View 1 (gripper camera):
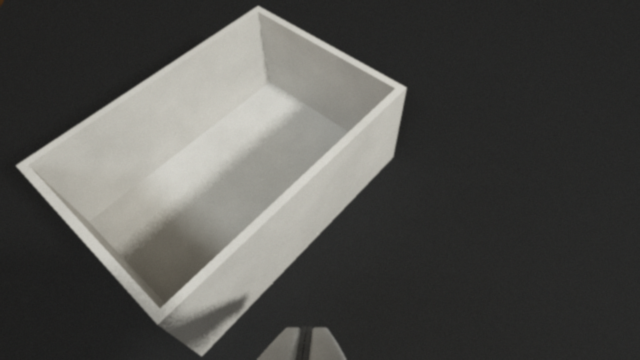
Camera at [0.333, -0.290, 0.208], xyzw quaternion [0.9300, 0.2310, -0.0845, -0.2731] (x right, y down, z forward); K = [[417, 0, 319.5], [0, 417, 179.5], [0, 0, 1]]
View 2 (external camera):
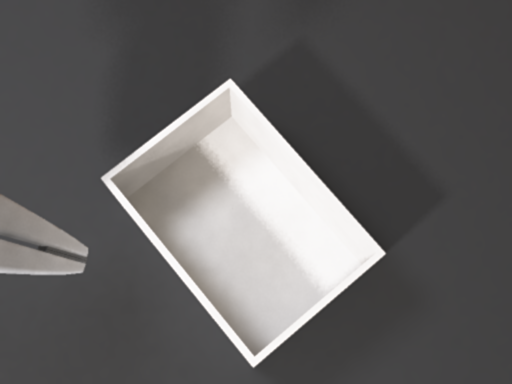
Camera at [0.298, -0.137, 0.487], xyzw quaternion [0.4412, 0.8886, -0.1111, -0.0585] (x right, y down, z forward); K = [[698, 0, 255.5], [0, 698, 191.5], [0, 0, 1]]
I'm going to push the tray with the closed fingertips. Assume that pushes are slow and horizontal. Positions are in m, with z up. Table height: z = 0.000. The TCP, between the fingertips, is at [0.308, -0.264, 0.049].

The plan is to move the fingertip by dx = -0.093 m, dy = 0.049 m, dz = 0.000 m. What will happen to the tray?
It slides, and turns clockwise by about 25° (seen from above).

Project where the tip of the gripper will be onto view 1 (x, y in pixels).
[188, 151]

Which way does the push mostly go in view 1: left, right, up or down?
up

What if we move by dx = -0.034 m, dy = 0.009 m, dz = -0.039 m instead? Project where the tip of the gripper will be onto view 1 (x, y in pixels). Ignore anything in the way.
[258, 305]

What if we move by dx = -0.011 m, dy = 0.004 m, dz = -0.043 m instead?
[295, 341]

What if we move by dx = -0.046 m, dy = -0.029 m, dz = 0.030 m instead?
[120, 330]

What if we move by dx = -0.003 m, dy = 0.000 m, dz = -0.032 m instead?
[304, 351]

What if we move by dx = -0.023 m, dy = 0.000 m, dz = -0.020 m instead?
[262, 322]

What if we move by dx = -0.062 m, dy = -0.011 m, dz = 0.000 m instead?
[156, 286]

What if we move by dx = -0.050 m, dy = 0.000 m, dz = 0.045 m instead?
[158, 225]
